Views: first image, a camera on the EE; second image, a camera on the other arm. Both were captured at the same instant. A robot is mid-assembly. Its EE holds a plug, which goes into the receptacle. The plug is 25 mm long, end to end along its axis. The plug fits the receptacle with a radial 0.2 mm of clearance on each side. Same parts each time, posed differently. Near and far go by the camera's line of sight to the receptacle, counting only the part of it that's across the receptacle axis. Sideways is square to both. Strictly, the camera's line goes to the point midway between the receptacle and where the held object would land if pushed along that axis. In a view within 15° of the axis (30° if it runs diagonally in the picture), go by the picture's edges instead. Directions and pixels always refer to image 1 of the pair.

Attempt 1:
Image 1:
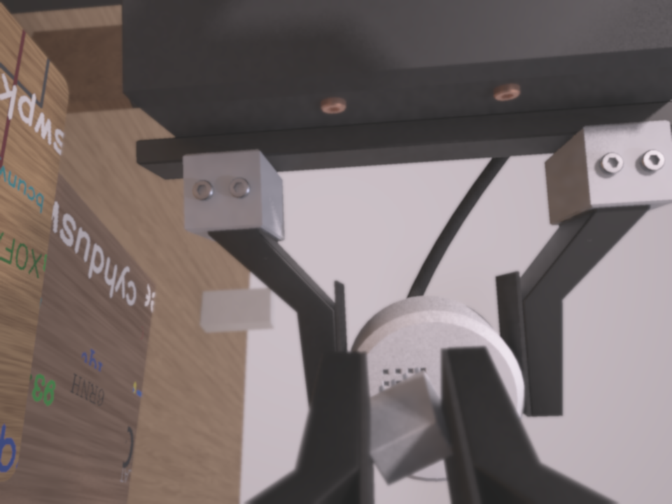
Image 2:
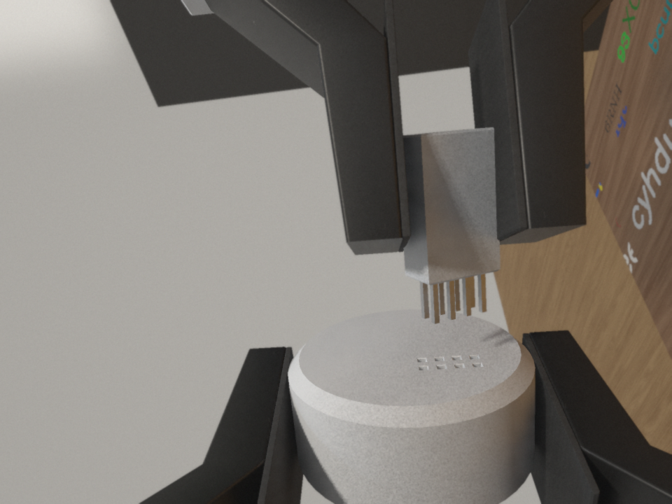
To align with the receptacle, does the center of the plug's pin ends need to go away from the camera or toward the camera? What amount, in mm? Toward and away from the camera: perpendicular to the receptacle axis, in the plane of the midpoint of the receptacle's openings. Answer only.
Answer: Away, 1.8 mm
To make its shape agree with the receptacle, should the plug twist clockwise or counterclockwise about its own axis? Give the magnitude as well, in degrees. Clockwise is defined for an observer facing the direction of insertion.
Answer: Clockwise, 26 deg
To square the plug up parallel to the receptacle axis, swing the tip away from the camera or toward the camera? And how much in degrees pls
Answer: Away, 3 deg
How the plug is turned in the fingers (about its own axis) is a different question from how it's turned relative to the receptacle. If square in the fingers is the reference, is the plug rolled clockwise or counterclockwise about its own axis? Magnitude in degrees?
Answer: Counterclockwise, 26 deg
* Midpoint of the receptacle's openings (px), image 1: [404, 377]
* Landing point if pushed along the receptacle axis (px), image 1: [400, 369]
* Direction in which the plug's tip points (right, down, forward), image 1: [0.06, -0.18, 0.98]

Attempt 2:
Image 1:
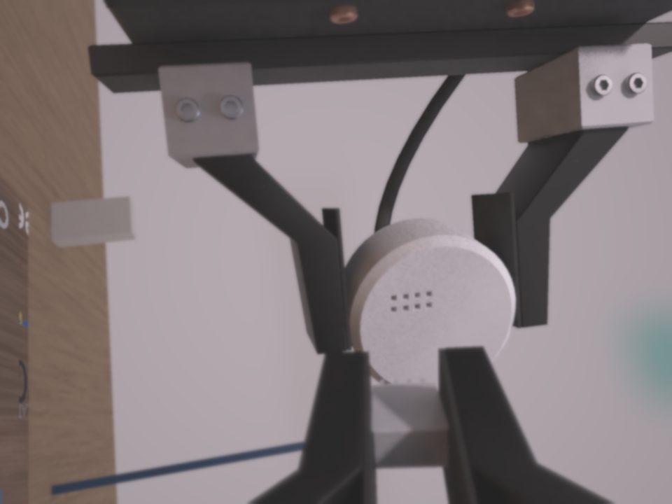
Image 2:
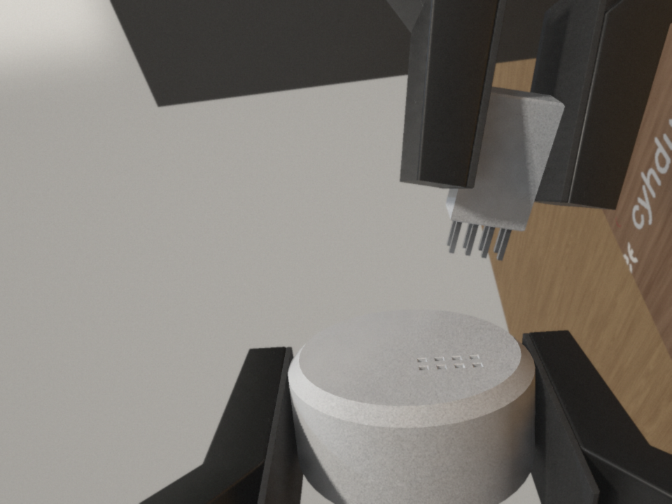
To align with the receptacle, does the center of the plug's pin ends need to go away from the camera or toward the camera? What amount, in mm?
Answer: Toward, 7.1 mm
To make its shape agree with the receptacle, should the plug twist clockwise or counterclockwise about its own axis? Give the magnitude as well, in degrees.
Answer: 0 deg
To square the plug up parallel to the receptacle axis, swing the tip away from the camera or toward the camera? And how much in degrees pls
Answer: Toward, 17 deg
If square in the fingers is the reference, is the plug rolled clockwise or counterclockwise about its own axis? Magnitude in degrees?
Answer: 0 deg
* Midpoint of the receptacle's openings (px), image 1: [411, 302]
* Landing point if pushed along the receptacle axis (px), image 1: [384, 354]
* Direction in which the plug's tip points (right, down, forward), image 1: [0.07, -0.12, 0.99]

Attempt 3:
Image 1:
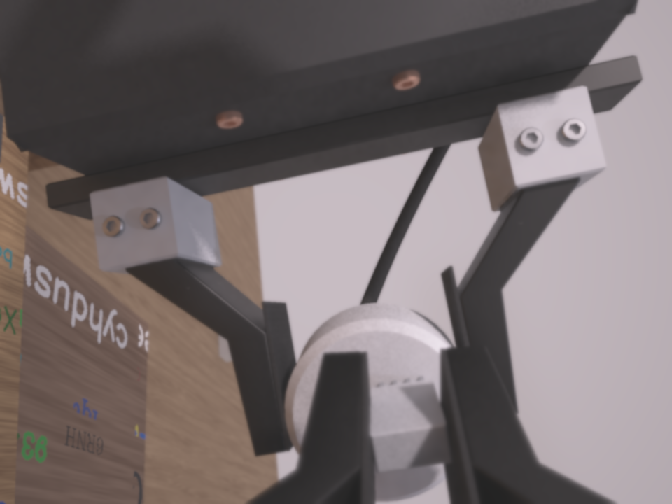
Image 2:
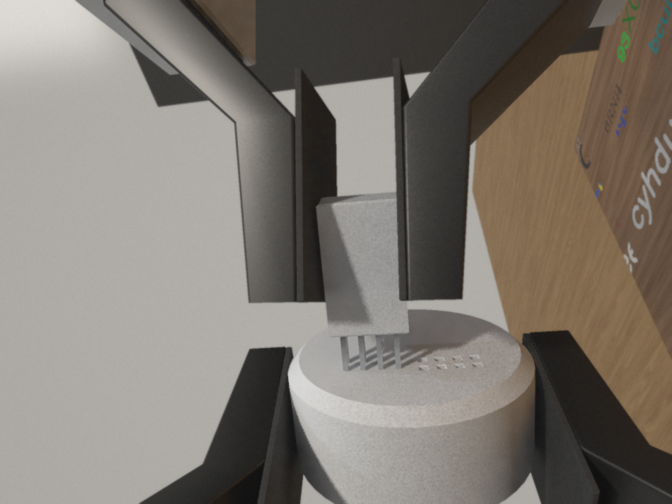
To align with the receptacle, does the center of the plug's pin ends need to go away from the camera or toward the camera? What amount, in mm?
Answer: Away, 1.8 mm
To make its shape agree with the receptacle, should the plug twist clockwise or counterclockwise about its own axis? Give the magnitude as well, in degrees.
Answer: Counterclockwise, 1 deg
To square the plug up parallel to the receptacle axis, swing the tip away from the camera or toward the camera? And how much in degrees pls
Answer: 0 deg
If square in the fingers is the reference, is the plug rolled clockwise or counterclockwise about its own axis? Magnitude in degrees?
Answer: Counterclockwise, 7 deg
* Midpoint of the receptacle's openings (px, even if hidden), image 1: [344, 394]
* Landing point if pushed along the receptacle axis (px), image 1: [402, 387]
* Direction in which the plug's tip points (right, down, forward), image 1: [0.07, -0.12, 0.99]

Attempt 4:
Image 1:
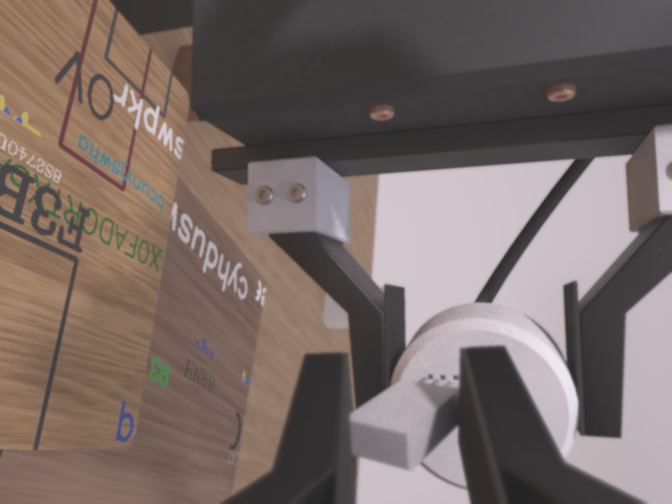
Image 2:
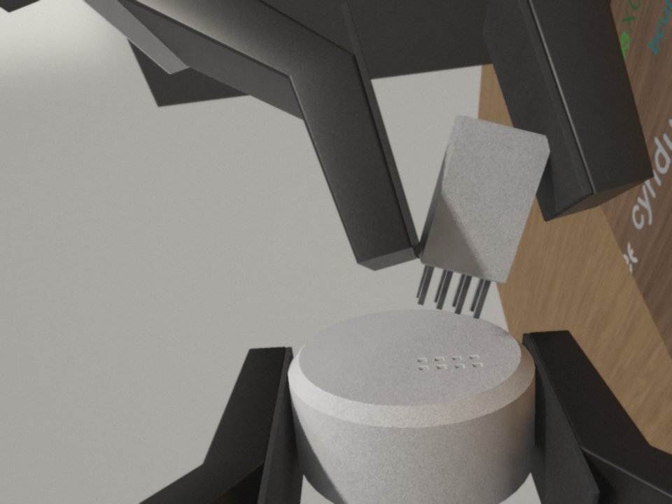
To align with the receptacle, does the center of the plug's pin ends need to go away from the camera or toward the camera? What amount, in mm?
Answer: Away, 2.7 mm
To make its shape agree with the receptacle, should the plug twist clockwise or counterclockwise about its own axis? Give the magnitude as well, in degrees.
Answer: 0 deg
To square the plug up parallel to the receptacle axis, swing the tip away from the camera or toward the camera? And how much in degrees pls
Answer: Away, 6 deg
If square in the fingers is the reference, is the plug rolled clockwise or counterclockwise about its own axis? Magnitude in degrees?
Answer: 0 deg
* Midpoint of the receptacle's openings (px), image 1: [448, 384]
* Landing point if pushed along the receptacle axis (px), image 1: [450, 371]
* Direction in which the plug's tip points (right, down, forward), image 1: [0.58, -0.14, 0.81]
